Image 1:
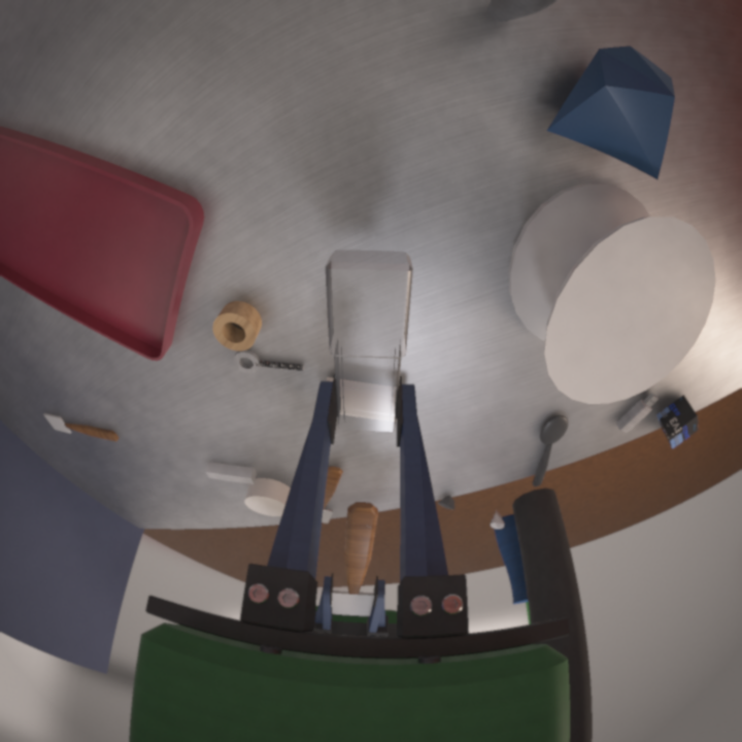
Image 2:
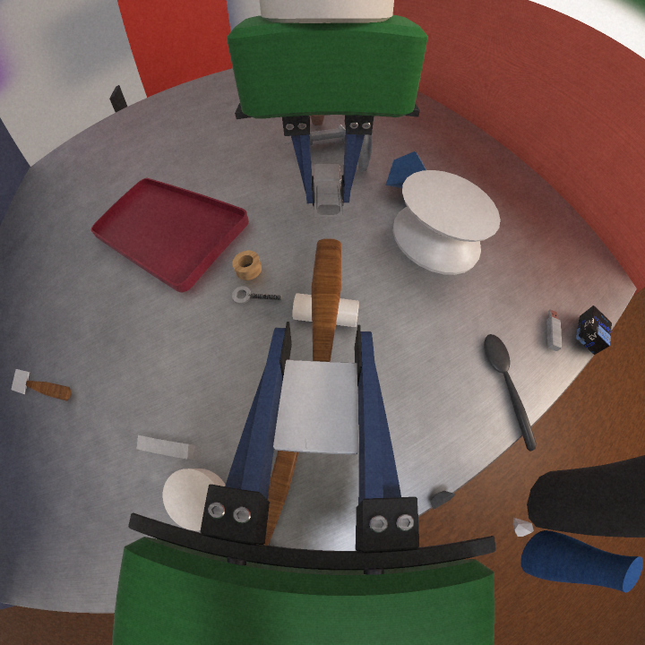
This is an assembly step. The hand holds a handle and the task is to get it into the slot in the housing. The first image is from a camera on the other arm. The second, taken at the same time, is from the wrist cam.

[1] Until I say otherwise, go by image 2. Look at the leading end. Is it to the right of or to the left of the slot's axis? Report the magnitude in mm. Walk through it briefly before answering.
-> Leading end at [329, 241], slot at [328, 209]
Gap along the axis ≈ 51.9 mm
Pushed straight in, it lands at [327, 198]
Its miss has a component of 0.6 px left
Scale that way ≈ 1.23 px/mm
Offset = 0.6 / 1.23 = 0.5 mm
Answer: Left, 0.5 mm
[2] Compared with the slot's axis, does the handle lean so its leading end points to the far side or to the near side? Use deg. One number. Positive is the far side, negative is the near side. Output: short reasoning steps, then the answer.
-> If it were straight, the handle would be seen about 42° from end-on
It's seen about 31° from end-on
Its back end leans 42 - 31 = 11° to the near side, so its leading end points to the far side
Answer: 11
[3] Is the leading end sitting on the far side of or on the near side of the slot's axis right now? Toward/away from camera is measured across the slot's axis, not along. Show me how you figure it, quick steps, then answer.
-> Image 2: leading end at [329, 241], slot at [328, 209]
Image 1: leading end at [363, 504], slot at [367, 418]
Let g be the gap along the axis, d the offset away from image 2's camera, and s the offset to the right in image 2
s ≈ -0.5 mm
In image 2 it looks 21.5 mm out along the axis: 0.59 g + 0.81 d = 21.5
In image 1 it looks 45.1 mm out along the axis: 0.72 g - 0.7 d + 0.05 s = 45.1
Solving: g = 51.8 mm, d = -11.2 mm
Answer: Near side
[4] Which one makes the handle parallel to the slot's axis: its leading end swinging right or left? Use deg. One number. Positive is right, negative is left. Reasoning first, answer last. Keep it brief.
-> Leading end at [329, 241]
50 mm back along its center line: [326, 288]
If it were straight, that would be at [332, 300]
The difference has a component of 5.0 px left
At about 1.81 px/mm, that's 5.0 / 1.81 = 2.8 mm
Its back end leans asin(2.8 / 50) = 3° that way, so its leading end points right
Answer: -3
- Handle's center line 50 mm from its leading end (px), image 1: [357, 557]
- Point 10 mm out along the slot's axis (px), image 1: [366, 434]
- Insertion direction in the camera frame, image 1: [0.02, -0.81, -0.59]
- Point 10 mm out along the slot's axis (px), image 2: [328, 217]
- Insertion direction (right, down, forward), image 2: [-0.02, -0.85, 0.53]
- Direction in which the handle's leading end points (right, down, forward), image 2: [0.05, -0.72, 0.69]
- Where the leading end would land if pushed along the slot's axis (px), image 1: [363, 437]
